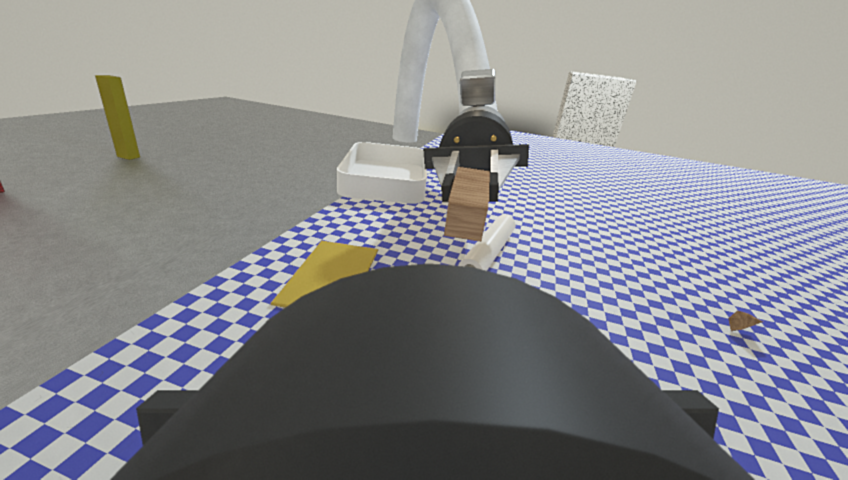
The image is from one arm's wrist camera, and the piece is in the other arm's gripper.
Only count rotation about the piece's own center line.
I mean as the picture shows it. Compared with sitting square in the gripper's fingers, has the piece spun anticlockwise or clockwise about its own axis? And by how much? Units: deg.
10° clockwise

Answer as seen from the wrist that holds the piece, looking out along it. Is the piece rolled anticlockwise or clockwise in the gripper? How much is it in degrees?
10° anticlockwise

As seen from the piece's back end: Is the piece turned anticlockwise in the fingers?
Yes
